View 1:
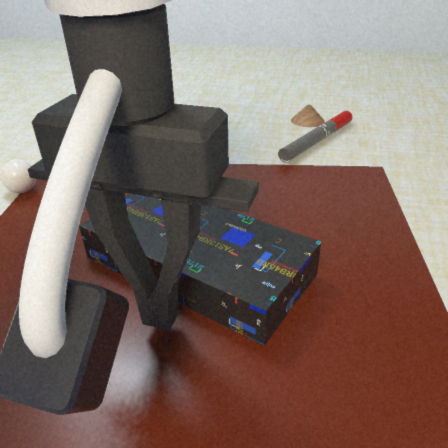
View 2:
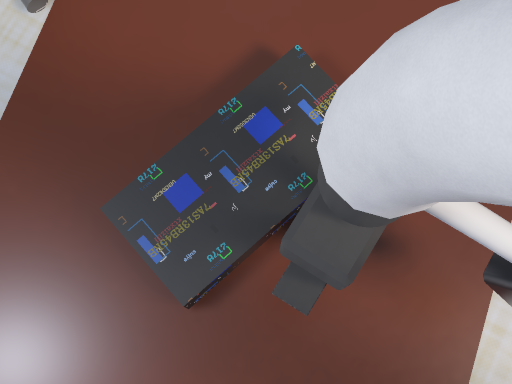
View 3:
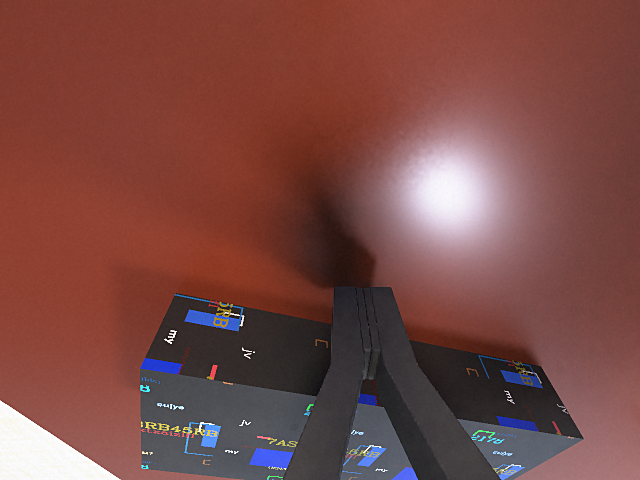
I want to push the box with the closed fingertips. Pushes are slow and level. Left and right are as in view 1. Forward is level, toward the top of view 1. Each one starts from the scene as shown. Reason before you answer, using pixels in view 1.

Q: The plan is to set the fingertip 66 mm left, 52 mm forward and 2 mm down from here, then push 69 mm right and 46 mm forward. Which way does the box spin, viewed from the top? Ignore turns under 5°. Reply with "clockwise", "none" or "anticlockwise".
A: Center of mass: [197, 250]
Path: [81, 270] to [178, 232]
Looking along the push, its line passes 39 mm left of the center of mass.
Pushing on the left turns it clockwise.
Answer: clockwise

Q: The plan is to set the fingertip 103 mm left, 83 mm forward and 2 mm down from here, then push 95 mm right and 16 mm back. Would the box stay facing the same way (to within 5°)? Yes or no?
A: Center of mass: [197, 250]
Path: [45, 245] to [161, 255]
Looking along the push, its line passes 1 mm right of the center of mass.
That leaves almost no lever to turn it.
Answer: Yes

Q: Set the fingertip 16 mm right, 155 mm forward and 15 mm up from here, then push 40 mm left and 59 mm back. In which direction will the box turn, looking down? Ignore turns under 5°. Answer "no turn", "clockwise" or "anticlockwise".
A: Center of mass: [197, 250]
Path: [195, 180] to [142, 218]
Looking along the push, its line passes 56 mm right of the center of mass.
Pushing on the right turns it counterclockwise.
Answer: anticlockwise

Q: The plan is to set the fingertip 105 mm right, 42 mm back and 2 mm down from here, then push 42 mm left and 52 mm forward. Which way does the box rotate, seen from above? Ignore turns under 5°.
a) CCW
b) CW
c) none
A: Center of mass: [197, 250]
Path: [336, 373] to [257, 308]
The line of the push goes through the center of mass.
That leaves almost no lever to turn it.
Answer: c
